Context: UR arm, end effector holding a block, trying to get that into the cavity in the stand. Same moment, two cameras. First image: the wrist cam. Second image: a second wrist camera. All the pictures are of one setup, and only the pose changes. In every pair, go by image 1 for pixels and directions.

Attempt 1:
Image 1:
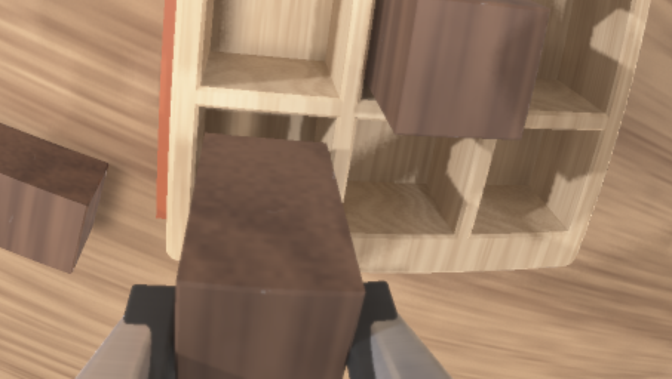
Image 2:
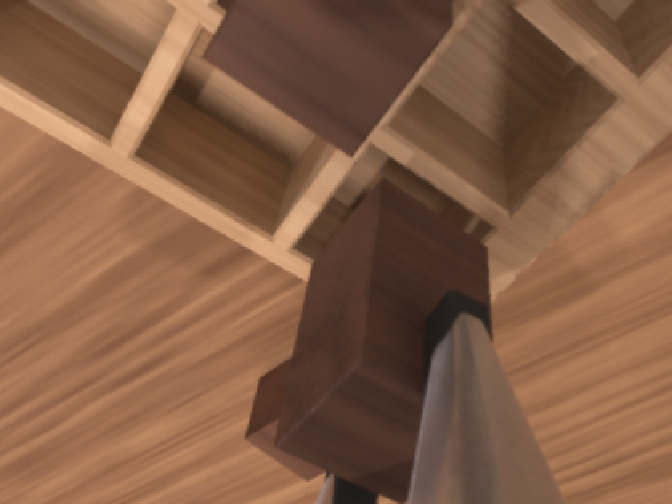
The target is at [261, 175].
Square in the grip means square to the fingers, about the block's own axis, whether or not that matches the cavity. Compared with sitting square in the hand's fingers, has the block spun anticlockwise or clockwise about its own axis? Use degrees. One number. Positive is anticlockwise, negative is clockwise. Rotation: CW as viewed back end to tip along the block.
-6
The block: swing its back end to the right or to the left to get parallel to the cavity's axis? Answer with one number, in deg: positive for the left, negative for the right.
0
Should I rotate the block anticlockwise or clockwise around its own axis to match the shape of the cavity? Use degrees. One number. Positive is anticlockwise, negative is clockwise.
0

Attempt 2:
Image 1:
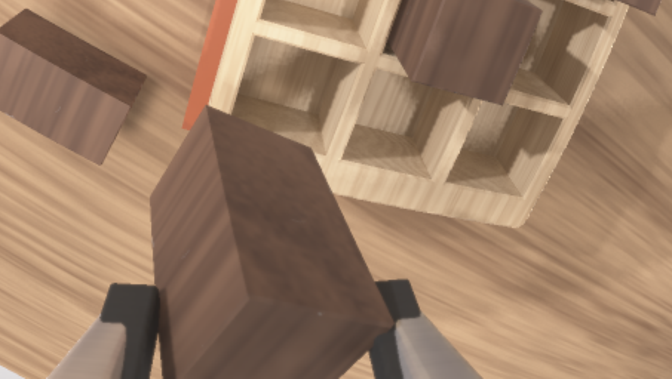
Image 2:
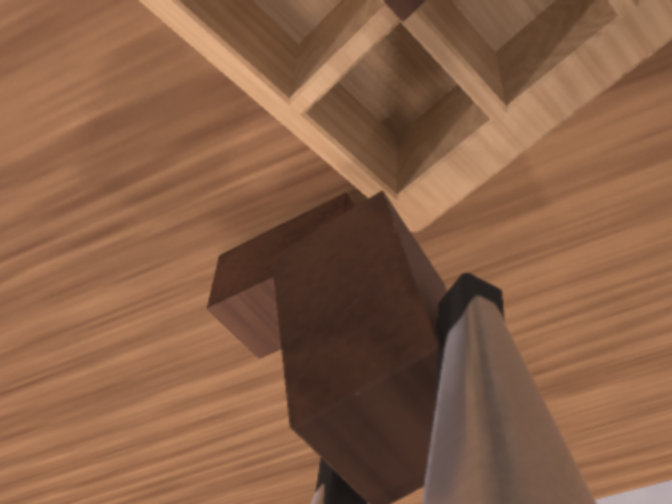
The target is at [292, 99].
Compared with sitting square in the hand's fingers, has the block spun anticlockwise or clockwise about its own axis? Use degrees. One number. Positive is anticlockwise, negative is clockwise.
-31
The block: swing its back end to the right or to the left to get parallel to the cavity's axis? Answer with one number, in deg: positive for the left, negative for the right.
11
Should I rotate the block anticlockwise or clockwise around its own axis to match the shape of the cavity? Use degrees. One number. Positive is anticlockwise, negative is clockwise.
15

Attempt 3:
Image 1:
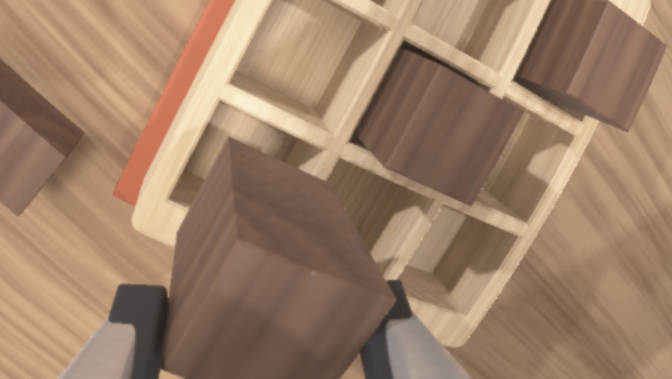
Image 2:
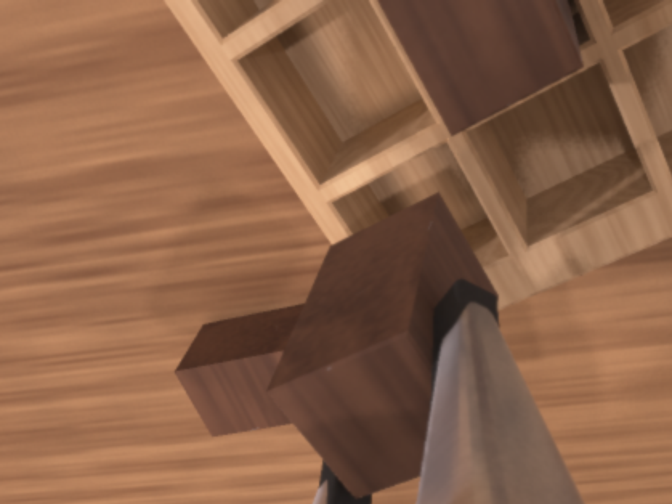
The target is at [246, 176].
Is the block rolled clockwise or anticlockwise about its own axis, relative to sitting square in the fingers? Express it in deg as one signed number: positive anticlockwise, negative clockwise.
-28
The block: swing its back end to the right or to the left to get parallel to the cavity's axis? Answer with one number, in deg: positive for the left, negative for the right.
0
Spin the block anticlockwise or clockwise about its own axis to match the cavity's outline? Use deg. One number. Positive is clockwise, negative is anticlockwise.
0
